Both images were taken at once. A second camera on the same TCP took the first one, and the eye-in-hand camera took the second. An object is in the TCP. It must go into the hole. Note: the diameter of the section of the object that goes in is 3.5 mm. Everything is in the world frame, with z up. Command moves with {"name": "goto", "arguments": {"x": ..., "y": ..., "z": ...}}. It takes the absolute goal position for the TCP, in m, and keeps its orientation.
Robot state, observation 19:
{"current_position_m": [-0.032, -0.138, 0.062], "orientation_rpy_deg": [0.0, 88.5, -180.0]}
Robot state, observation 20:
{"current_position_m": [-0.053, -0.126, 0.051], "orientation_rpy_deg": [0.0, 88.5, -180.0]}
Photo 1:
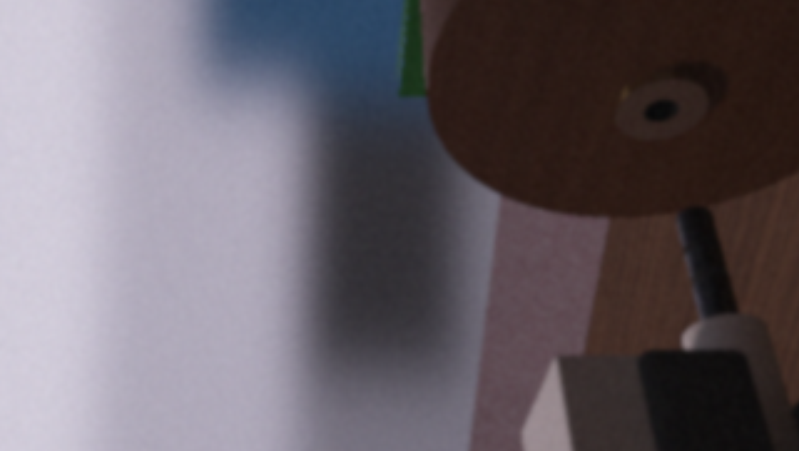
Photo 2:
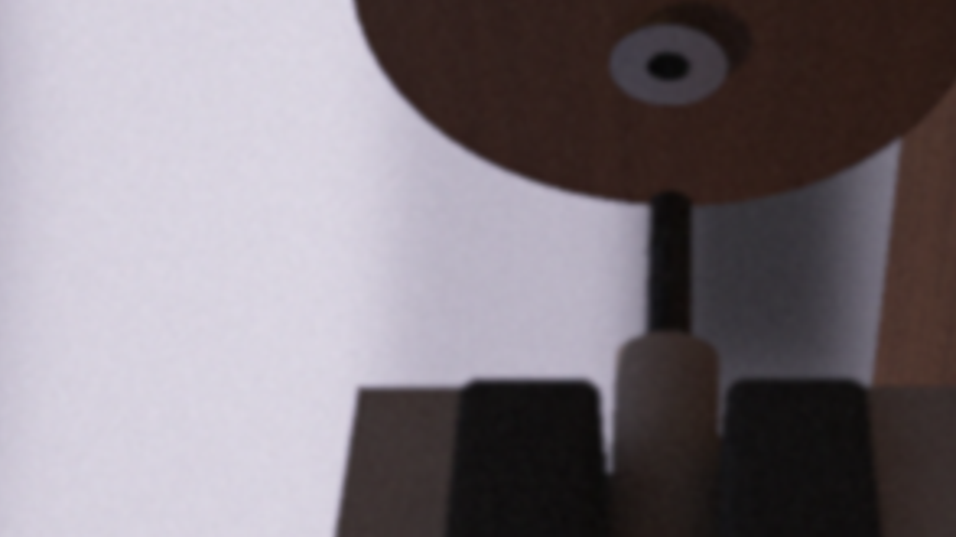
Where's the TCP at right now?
[-0.053, -0.126, 0.051]
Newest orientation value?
[0.0, 88.5, -180.0]
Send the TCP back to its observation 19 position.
{"name": "goto", "arguments": {"x": -0.032, "y": -0.138, "z": 0.062}}
